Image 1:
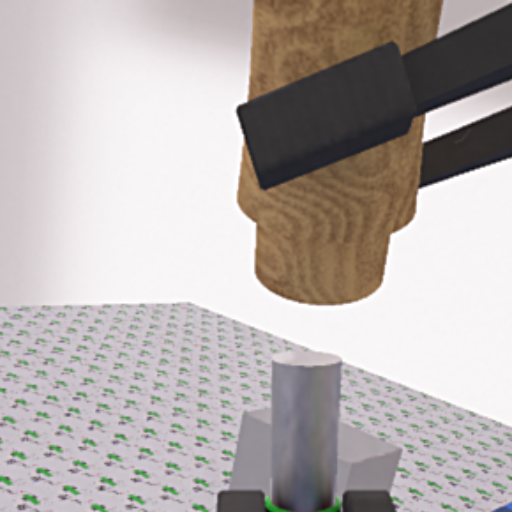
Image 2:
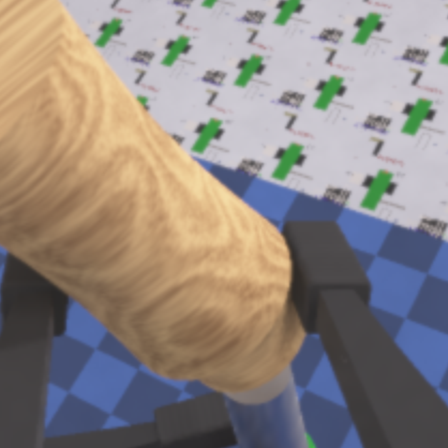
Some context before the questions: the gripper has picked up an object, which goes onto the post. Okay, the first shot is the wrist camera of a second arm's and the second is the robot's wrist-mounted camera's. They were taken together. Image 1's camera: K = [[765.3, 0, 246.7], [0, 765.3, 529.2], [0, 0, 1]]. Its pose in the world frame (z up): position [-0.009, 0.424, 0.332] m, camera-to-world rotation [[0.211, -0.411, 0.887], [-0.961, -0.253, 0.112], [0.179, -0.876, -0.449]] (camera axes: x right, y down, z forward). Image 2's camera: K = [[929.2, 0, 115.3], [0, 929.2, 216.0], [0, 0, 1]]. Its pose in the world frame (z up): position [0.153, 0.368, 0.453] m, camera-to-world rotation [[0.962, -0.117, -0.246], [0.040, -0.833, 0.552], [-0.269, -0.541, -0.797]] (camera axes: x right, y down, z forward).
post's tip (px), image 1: (306, 358)
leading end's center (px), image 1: (318, 273)
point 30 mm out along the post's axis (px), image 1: (311, 181)
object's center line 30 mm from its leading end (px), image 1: (337, 88)
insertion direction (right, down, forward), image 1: [0.00, 0.91, 0.42]
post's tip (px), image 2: (254, 372)
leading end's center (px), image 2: (246, 328)
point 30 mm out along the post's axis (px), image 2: (224, 264)
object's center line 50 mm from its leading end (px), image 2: (59, 163)
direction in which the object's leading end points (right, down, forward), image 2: [0.59, 0.52, 0.62]
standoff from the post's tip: 15 mm
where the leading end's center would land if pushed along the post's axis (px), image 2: (260, 379)
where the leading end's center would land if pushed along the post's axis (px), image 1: (315, 357)

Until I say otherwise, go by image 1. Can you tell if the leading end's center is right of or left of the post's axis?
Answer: right

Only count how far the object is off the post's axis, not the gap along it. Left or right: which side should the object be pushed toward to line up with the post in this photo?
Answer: left

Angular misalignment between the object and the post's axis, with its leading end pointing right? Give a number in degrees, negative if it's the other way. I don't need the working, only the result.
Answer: -4

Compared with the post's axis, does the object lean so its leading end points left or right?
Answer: left

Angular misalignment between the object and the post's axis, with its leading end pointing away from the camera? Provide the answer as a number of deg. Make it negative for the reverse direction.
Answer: 22

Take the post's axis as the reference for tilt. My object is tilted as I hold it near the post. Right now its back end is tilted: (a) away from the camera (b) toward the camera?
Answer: b

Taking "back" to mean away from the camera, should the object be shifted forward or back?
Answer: forward

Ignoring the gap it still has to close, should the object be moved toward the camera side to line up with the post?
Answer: Yes

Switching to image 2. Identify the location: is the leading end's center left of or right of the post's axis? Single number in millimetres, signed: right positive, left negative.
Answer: 1
